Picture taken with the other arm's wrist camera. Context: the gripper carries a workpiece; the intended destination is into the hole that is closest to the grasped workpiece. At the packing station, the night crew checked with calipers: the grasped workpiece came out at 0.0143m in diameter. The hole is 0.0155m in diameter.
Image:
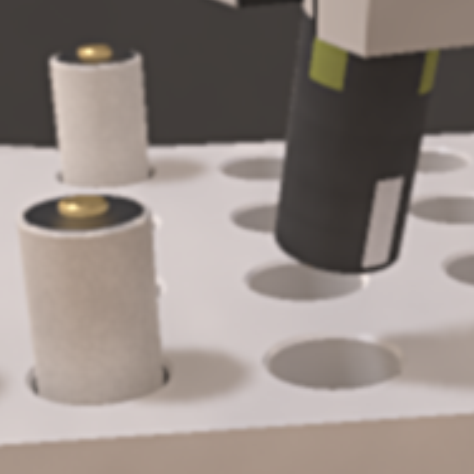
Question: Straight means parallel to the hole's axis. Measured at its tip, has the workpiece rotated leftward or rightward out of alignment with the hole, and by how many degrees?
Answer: Leftward, 9°
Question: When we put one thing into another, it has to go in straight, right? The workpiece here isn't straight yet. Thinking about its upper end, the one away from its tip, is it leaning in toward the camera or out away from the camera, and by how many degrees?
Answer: In toward the camera, 8 degrees.
